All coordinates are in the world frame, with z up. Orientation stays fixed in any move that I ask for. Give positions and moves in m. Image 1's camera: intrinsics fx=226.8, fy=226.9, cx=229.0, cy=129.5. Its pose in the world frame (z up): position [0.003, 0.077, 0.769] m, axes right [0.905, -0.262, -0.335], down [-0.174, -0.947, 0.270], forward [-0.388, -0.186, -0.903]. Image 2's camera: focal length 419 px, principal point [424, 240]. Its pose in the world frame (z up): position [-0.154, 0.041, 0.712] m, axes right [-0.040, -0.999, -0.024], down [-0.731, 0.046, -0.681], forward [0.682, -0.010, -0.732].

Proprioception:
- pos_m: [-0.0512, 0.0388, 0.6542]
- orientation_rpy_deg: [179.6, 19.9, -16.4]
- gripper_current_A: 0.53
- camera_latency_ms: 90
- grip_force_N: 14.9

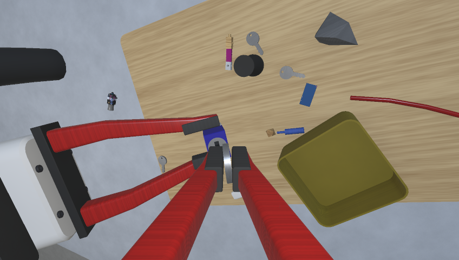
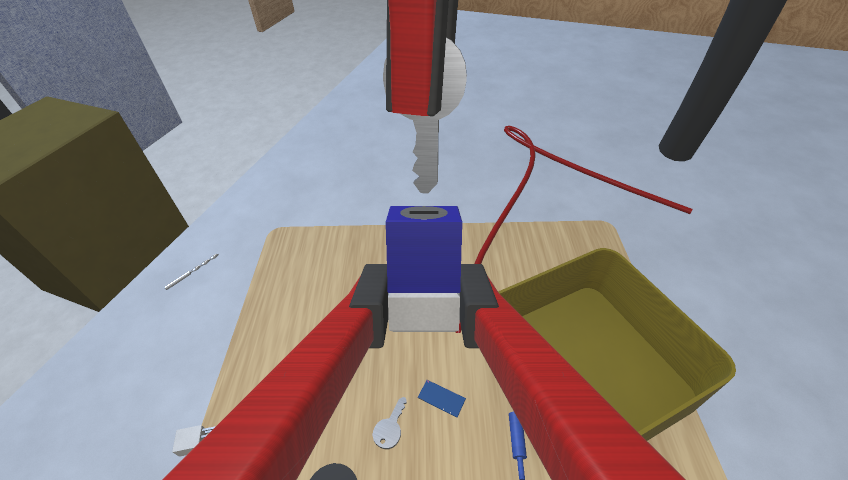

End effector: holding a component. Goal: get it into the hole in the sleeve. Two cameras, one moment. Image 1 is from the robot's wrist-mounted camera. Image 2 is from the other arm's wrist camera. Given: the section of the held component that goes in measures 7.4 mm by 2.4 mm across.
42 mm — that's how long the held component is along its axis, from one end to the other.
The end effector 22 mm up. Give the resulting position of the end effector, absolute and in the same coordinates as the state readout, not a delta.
[-0.0512, 0.0388, 0.6762]
